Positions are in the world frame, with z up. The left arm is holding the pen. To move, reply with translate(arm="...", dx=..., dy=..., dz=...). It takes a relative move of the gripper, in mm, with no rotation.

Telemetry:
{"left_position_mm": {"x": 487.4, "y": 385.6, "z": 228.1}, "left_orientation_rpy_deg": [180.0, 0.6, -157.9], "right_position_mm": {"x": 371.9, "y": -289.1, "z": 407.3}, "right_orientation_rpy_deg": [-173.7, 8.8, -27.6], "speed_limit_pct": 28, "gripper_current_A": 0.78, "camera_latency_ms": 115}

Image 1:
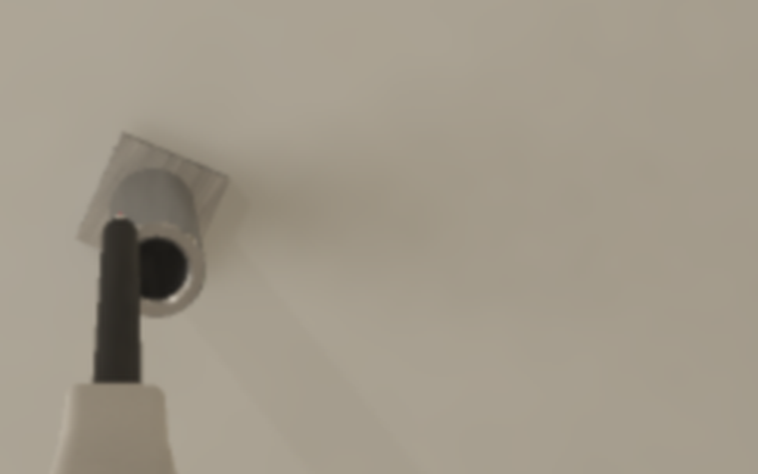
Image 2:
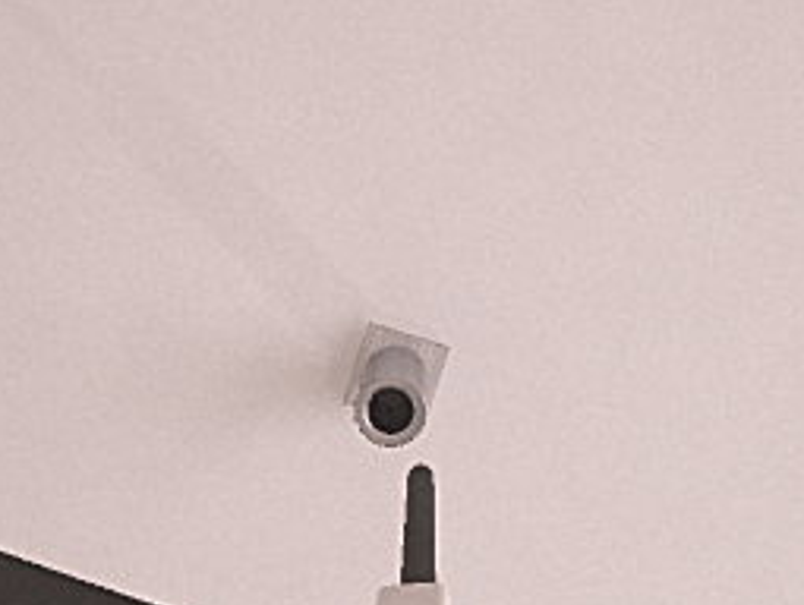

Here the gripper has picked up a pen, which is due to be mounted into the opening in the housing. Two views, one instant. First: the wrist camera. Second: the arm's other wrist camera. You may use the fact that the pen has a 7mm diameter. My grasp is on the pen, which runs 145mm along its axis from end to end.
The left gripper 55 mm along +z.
translate(arm="left", dx=0.0, dy=0.0, dz=55.0)

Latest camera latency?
115 ms
